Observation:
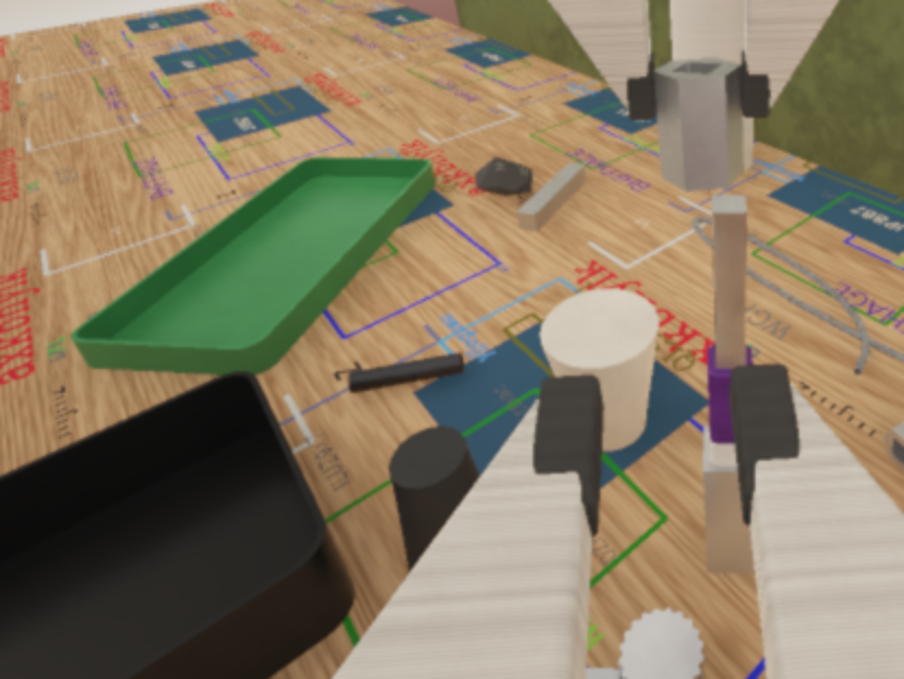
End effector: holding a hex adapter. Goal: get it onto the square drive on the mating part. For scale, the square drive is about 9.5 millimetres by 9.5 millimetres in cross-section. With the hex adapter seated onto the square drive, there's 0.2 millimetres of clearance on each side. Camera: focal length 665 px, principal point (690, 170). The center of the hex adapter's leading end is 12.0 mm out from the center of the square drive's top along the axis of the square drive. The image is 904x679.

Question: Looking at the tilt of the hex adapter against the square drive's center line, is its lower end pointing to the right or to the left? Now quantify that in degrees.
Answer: right, 1°

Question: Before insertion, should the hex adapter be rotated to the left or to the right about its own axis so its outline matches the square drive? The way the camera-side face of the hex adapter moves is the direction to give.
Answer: right

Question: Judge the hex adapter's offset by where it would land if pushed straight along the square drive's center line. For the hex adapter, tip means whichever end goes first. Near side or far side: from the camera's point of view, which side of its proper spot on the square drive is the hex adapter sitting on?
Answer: Near side

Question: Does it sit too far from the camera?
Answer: No.

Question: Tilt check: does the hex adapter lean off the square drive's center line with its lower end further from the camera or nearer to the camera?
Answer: nearer
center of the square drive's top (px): (728, 203)
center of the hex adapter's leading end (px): (703, 175)
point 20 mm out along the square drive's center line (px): (728, 138)
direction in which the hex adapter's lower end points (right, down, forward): [0.06, 0.92, 0.39]
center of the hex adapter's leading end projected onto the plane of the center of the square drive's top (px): (704, 214)
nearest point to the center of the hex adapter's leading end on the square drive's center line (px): (728, 165)
